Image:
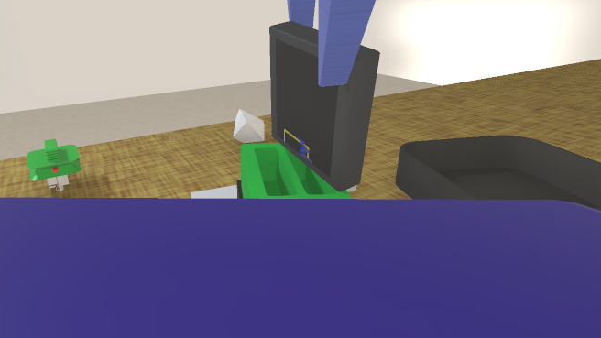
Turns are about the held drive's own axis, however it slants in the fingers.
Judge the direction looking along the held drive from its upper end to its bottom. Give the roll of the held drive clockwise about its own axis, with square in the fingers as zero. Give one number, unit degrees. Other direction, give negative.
-24
